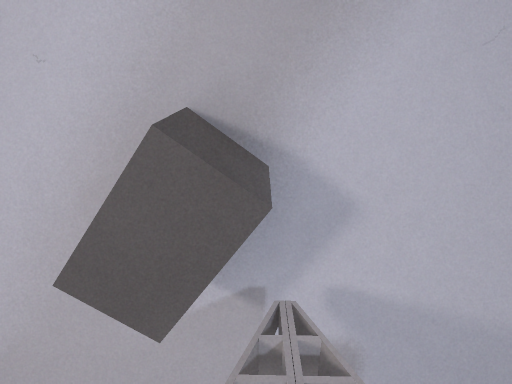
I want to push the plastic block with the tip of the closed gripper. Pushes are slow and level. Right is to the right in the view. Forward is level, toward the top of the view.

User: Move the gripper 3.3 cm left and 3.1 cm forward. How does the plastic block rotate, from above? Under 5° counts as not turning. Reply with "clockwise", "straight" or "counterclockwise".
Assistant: straight

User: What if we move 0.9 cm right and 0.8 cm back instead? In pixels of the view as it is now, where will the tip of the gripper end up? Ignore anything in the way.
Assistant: [308, 329]

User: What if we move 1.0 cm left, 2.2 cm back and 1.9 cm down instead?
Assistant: [257, 322]

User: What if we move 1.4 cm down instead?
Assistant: [281, 288]

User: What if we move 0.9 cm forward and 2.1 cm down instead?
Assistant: [281, 259]

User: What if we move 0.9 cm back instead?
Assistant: [283, 332]
